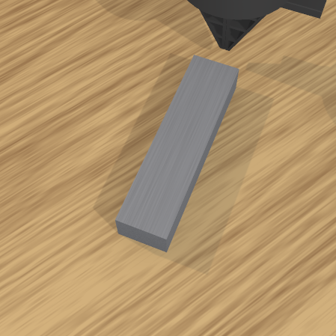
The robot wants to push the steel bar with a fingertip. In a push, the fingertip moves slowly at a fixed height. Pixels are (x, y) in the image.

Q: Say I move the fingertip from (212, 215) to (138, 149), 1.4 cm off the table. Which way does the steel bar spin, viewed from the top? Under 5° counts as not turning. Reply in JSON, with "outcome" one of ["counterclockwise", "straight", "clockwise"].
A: {"outcome": "clockwise"}
